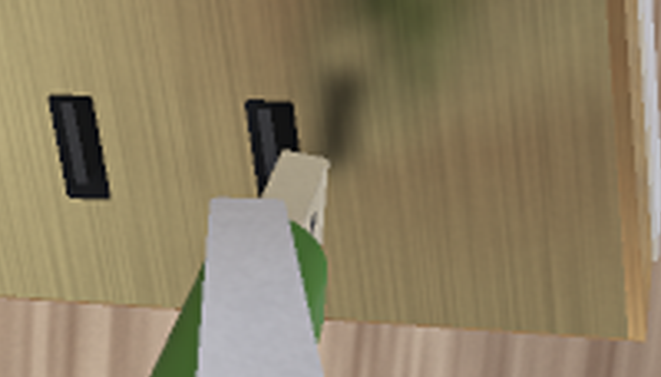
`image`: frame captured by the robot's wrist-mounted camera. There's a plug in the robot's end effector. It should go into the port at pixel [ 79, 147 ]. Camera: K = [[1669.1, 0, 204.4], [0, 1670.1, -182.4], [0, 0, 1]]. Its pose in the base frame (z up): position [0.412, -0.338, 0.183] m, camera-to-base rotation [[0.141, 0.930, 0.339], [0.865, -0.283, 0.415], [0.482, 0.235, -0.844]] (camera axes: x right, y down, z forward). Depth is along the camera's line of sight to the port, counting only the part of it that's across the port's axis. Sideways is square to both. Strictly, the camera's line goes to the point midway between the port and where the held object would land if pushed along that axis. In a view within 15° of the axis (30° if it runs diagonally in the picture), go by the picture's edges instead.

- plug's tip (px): (301, 205)
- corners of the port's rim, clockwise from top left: (46, 94), (92, 95), (112, 200), (67, 198)
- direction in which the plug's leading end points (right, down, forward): [0.28, -0.37, 0.89]
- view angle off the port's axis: 39 deg
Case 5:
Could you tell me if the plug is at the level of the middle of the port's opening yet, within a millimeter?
no
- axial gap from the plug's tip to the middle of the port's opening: 7.6 mm
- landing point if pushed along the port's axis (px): (319, 161)
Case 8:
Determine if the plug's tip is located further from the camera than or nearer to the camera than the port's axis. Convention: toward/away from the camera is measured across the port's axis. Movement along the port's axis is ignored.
nearer
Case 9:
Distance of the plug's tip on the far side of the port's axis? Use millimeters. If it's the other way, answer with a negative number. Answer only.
-13.0
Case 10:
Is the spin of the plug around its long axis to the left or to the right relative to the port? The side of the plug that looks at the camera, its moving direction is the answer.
right
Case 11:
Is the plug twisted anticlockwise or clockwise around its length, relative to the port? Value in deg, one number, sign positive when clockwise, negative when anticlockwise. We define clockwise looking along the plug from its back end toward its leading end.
+11
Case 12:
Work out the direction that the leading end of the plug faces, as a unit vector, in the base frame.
[0.00, 0.72, -0.70]
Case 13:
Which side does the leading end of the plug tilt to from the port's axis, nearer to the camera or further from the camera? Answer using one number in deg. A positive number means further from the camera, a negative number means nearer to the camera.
0
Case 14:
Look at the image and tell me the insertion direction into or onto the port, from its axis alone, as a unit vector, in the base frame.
[0.00, 0.72, -0.70]
